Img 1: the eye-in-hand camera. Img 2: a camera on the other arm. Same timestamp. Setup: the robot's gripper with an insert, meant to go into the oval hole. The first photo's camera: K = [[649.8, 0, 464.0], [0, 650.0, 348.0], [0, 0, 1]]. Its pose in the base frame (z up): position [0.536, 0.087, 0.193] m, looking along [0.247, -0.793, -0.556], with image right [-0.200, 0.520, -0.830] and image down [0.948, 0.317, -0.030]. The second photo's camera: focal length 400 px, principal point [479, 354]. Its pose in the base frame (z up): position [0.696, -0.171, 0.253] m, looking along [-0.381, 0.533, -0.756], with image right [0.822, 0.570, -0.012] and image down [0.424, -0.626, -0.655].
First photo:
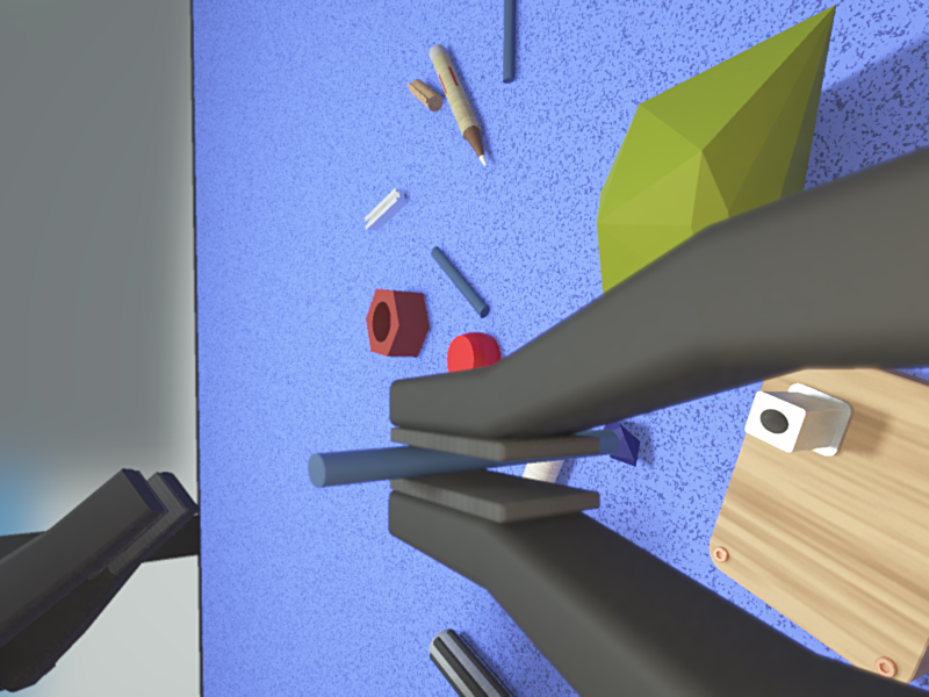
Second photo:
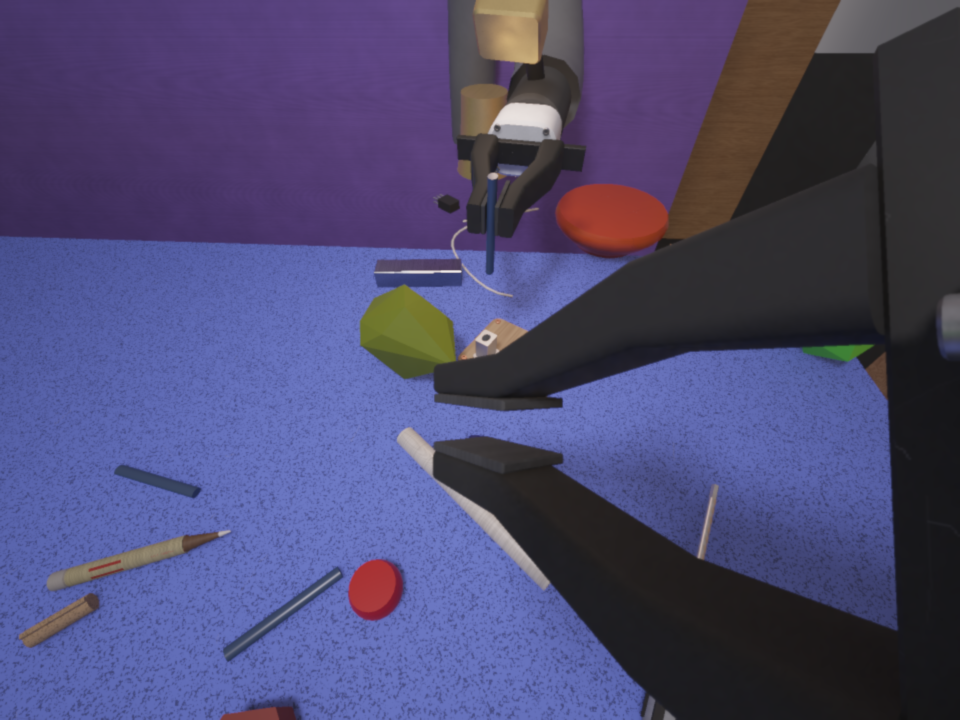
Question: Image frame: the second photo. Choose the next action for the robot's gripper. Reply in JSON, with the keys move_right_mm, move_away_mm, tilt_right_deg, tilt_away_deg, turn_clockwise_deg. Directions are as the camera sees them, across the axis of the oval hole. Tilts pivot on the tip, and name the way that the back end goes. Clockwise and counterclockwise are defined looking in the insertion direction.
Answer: {"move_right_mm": -2.3, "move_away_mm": -0.1, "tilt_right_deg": -1, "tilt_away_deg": 0, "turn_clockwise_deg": 21}
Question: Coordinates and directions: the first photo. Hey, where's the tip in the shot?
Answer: [606, 441]
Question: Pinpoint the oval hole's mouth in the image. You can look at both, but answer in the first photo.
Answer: [773, 421]
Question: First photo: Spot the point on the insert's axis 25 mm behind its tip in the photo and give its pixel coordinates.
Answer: [509, 451]
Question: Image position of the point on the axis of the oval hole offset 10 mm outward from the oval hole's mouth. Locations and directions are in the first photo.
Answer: [751, 422]
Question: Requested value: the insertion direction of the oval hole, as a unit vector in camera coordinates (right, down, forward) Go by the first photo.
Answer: [0.83, 0.03, 0.56]
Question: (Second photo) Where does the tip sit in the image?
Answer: [489, 271]
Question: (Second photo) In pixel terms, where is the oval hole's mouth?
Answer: [486, 337]
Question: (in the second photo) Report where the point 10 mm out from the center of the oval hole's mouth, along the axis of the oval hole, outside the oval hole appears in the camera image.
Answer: [486, 328]
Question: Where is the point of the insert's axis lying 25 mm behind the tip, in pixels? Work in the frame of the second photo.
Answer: [490, 237]
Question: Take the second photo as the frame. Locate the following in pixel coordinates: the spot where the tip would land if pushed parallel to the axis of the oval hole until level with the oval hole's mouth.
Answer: [489, 337]
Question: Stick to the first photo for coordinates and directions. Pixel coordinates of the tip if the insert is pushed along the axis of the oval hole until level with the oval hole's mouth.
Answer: [776, 430]
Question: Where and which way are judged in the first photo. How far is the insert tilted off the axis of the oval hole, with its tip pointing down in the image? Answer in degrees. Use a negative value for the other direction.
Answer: -1
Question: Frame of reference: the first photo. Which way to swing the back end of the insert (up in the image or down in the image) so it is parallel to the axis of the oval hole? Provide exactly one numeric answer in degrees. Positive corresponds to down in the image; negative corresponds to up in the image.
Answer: -1
